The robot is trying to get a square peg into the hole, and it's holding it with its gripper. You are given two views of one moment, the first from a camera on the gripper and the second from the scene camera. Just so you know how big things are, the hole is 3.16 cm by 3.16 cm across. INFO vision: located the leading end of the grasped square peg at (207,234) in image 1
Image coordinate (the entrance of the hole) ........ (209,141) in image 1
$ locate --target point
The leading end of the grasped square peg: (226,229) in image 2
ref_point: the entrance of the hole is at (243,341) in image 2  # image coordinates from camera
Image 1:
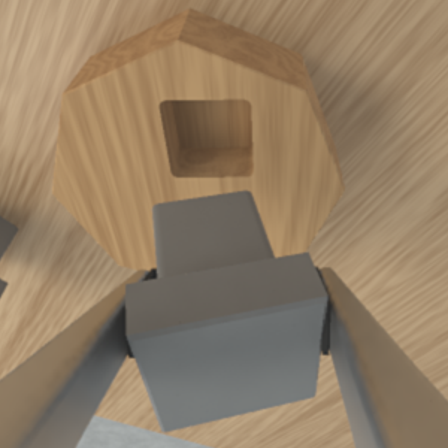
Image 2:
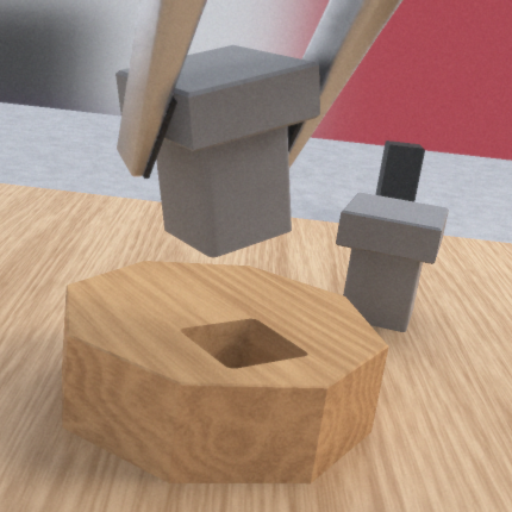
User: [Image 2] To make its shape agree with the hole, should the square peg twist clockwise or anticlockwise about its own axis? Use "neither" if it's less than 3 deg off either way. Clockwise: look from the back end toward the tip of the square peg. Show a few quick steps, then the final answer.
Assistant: Across its tip, its midline runs from (185,243) to (266,216)
Matched to the hole, that would run from (185,243) to (266,216)
So it's rolled about 0°
So: neither
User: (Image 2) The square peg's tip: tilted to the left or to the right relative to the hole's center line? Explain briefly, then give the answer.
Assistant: Tip at (226,229)
50 mm back along its center line: (214,75)
If it were straight, that would be at (246,72)
The difference has a component of 30.2 px to the left
At about 3.32 px/mm, that's 30.2 / 3.32 = 9.1 mm
Its back end leans asin(9.1 / 50) = 10° that way, so its tip points to the right
So: right
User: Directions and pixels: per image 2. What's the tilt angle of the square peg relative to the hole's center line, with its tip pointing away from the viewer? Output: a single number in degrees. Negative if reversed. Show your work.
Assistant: If it were straight, the square peg would be seen about 74° from end-on
It's seen about 67° from end-on
Its back end leans 74 - 67 = 7° toward the viewer, so its tip points away from the viewer
So: 7
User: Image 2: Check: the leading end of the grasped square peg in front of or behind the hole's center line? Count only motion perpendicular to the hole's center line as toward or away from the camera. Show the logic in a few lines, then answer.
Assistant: Image 2: tip at (226,229), hole at (243,341)
Image 1: tip at (207,234), hole at (209,141)
Let g be the gap along the axis, d the offset away from image 2's camera, and s the offset to the right in image 2
s ≈ -9.9 mm
In image 2 it looks 35.4 mm out along the axis: 0.92 g + 0.4 d + 0.01 s = 35.4
In image 1 it looks 29.9 mm out along the axis: 0.51 g + 0.79 d - 0.33 s = 29.9
Solving: g = 33.3 mm, d = 12.2 mm
So: behind
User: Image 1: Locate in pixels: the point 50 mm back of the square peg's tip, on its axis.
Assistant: (235,364)
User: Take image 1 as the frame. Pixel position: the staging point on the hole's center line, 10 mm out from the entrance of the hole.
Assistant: (206,156)
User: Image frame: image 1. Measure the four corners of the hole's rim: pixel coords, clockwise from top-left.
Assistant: (157,100), (251,99), (253,176), (171,177)
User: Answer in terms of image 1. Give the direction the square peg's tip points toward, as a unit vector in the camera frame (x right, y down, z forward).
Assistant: [-0.24, -0.65, 0.72]
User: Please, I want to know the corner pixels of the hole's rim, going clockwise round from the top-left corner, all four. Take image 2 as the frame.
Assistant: (177,329), (254,317), (311,355), (229,369)
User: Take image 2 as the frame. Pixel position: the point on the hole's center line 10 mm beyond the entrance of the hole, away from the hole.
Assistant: (247,313)
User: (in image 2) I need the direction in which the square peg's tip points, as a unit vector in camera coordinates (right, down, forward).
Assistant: [0.10, 0.89, 0.45]
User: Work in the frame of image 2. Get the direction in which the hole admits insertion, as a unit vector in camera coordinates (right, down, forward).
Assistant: [-0.10, 0.93, 0.35]
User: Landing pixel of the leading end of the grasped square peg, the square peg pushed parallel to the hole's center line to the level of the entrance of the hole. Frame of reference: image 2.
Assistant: (215,324)
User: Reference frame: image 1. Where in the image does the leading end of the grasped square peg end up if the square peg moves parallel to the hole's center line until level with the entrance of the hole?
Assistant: (215,176)
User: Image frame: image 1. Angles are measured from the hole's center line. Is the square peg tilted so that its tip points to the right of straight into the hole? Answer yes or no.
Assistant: no
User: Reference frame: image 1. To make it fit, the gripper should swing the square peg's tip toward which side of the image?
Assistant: Right
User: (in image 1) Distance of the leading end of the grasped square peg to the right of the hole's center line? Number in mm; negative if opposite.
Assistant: 4.2
